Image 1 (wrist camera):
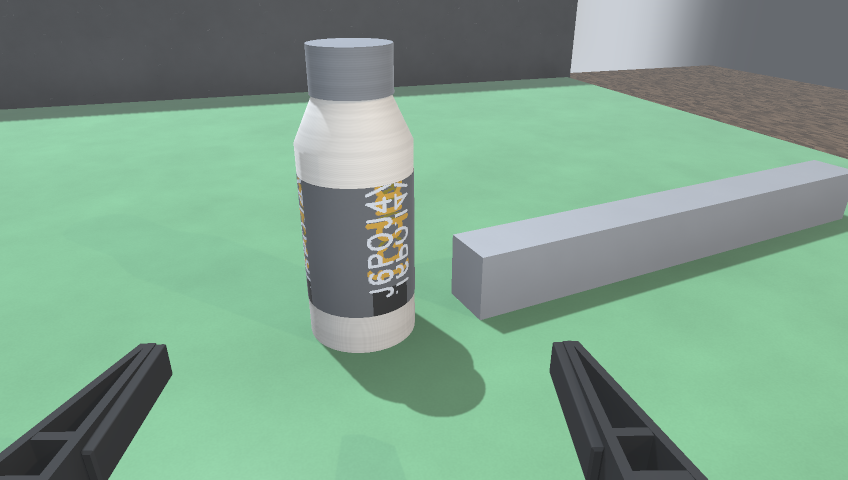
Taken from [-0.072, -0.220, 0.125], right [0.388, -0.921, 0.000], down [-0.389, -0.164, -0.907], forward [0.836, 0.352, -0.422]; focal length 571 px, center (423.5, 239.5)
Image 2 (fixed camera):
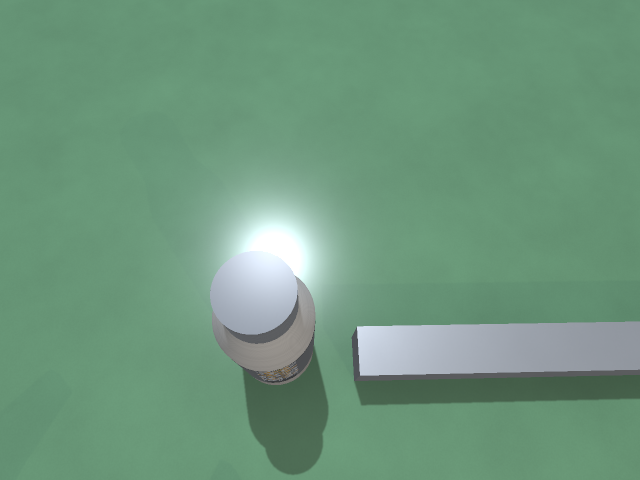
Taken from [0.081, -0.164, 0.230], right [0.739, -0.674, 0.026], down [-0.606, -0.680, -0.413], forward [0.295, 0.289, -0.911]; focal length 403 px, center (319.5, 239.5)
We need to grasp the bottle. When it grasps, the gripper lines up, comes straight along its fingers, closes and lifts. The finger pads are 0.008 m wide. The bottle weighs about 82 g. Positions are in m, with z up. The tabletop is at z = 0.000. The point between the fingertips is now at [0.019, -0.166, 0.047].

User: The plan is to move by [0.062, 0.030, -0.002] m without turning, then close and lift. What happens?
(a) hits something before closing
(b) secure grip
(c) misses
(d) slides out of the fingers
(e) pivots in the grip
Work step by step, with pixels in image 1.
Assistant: Open fingertips: [244, 237] and [498, 236]
Their height above the table: 0.045 m
Way in: clear.
The fingers overlap it by 0.003 m from their tips.
They meet a corner or a slope.
That's too steep for friction to hold.
Answer: d

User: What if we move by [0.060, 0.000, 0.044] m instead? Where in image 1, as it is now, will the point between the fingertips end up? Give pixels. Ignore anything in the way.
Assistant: [457, 106]

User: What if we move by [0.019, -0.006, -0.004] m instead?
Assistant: [418, 331]
